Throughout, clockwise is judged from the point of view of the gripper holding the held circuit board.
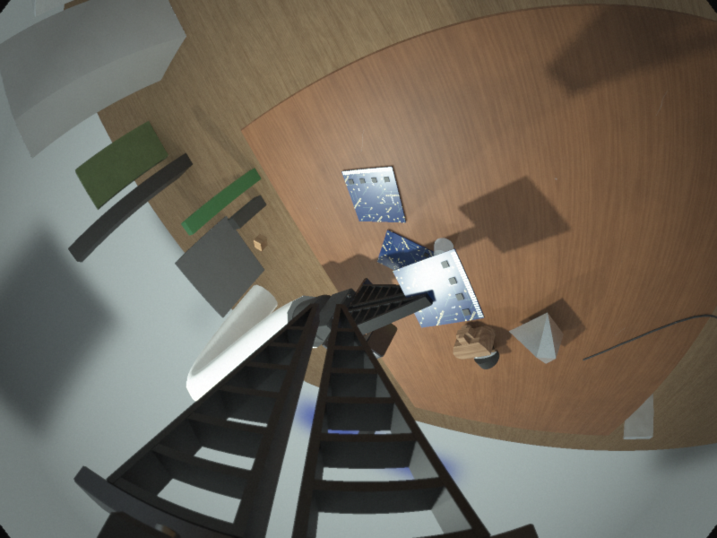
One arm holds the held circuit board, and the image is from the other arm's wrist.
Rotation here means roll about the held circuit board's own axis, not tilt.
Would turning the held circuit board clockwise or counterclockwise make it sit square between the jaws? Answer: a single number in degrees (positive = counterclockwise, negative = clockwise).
-19
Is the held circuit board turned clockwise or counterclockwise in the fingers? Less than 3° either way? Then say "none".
Counterclockwise
